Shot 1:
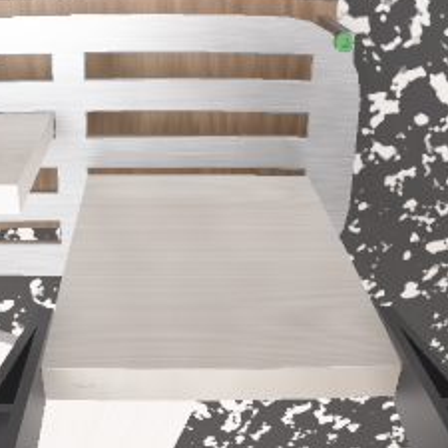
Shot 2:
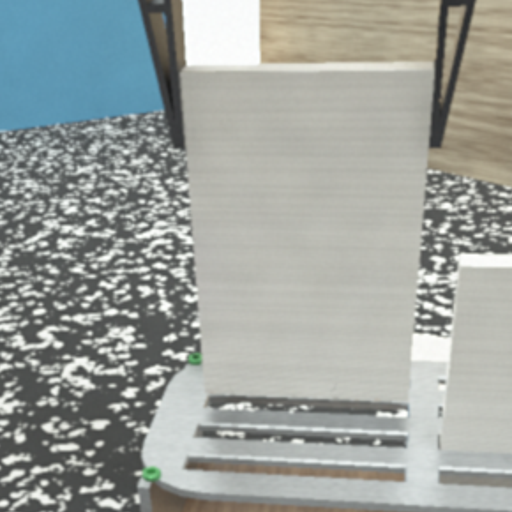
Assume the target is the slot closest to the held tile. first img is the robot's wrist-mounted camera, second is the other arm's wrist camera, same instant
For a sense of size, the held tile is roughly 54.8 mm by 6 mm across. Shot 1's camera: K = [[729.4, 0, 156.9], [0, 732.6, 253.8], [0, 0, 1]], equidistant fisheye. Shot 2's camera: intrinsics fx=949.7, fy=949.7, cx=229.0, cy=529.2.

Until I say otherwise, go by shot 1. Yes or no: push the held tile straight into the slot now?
Yes. It's lined up and straight, so slide it straight in.
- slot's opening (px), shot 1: [197, 180]
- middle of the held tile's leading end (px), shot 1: [198, 186]
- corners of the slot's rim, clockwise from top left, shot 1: [88, 168], [305, 169], [303, 192], [89, 191]
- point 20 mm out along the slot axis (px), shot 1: [201, 211]
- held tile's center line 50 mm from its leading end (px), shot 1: [211, 283]
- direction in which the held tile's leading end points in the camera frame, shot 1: [0.00, -0.45, 0.89]
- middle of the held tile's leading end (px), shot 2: [305, 391]
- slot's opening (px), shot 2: [305, 405]
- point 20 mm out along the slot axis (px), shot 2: [305, 339]
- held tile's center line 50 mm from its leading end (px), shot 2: [306, 209]
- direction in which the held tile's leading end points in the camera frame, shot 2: [0.05, 0.78, 0.63]
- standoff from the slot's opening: 4 mm
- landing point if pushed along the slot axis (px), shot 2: [305, 405]
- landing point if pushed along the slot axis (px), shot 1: [197, 180]
